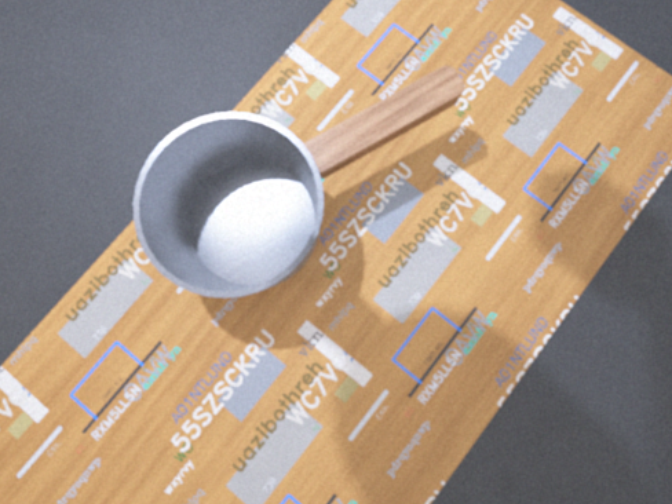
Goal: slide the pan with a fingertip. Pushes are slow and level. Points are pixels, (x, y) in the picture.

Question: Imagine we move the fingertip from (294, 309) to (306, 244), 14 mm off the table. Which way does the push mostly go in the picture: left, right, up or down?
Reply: up

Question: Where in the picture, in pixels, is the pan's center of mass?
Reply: (254, 210)

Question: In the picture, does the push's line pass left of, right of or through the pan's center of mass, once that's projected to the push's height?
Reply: Right of it

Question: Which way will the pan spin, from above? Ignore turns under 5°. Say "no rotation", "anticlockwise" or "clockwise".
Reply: anticlockwise
